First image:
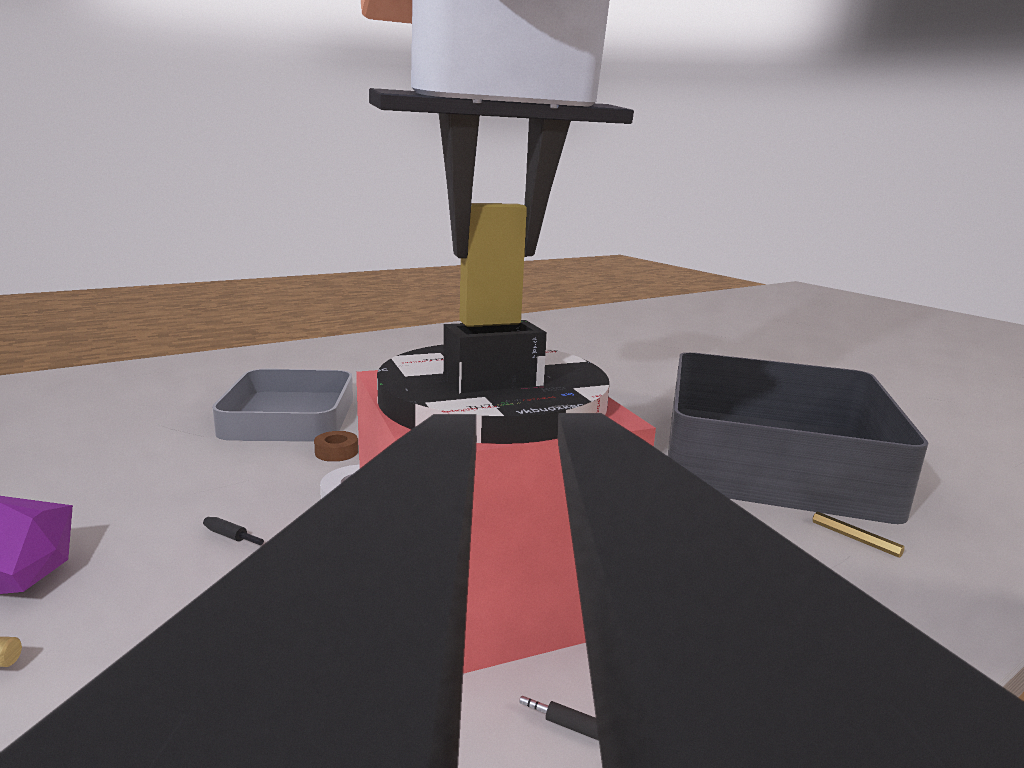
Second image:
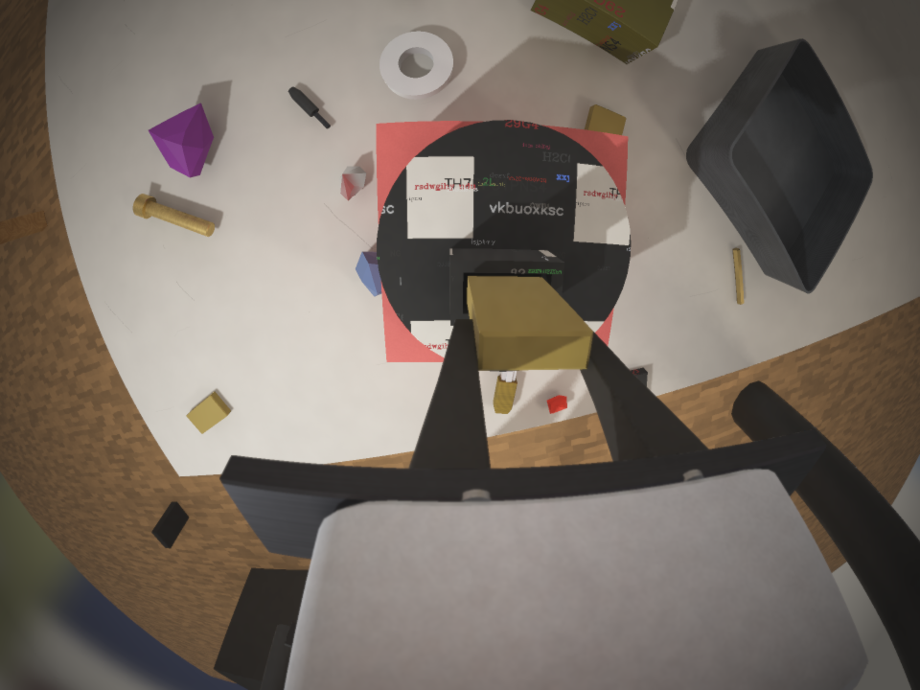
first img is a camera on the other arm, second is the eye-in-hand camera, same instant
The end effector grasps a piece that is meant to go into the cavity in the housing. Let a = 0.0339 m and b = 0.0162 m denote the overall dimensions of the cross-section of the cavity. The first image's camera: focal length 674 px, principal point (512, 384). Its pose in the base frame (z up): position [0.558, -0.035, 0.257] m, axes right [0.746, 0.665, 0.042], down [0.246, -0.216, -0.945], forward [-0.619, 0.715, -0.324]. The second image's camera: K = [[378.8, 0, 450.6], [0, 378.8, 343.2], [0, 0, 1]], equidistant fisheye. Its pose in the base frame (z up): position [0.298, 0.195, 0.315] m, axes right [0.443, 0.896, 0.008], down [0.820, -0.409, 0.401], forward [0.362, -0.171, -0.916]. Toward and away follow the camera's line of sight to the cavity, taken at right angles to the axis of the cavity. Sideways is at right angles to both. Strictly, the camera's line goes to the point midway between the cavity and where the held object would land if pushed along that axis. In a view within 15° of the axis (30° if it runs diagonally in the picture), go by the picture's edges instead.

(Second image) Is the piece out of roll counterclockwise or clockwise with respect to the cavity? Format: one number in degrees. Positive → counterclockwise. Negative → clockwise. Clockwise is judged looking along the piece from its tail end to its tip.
0
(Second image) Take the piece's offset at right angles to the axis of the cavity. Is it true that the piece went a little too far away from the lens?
No
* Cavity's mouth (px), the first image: (494, 328)
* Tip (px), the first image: (490, 323)
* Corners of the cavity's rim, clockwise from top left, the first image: (456, 325), (520, 322), (533, 330), (466, 334)
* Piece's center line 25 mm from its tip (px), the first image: (492, 271)
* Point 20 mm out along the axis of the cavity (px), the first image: (496, 287)
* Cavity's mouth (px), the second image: (507, 293)
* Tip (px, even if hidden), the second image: (504, 289)
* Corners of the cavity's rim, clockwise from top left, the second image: (463, 272), (551, 274), (548, 314), (462, 313)
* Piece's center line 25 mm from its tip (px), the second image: (515, 310)
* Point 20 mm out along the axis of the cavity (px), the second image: (516, 310)
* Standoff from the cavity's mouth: 1.8 mm
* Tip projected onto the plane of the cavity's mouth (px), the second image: (503, 287)
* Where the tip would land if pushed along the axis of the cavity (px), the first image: (490, 327)
